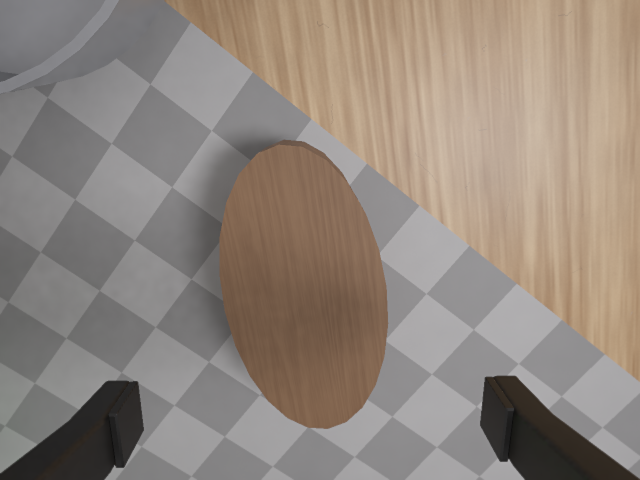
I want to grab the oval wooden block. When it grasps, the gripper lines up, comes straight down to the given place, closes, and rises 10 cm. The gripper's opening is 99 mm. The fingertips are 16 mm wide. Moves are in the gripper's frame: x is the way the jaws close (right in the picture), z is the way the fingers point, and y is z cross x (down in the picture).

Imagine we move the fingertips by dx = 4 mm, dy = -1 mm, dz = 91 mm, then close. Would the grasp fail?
No

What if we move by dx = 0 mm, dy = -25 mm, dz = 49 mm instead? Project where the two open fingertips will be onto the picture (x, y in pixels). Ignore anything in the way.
[180, 269] and [441, 267]

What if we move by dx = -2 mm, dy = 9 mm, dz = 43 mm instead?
[178, 357] and [434, 354]

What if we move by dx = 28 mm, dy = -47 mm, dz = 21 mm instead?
[241, 228] and [560, 226]

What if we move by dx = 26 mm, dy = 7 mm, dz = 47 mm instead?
[252, 346] and [501, 343]
